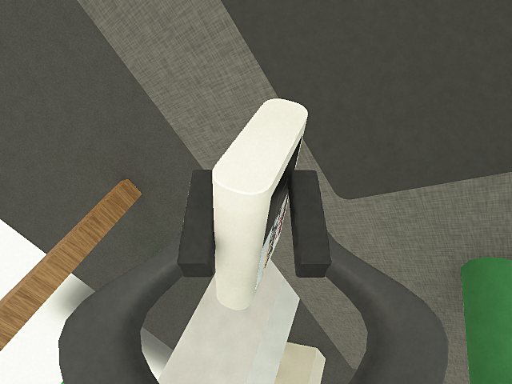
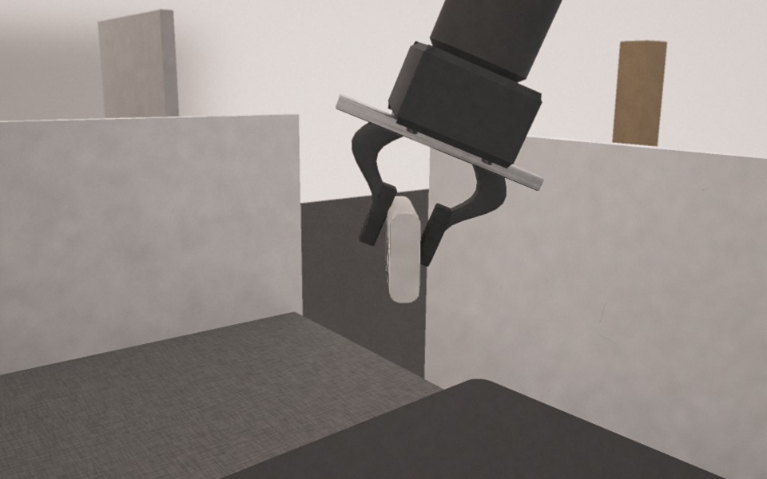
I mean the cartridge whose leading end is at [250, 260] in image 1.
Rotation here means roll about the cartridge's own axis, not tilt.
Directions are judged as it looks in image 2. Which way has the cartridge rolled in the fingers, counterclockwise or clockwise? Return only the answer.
counterclockwise
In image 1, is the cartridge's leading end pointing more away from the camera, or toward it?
away
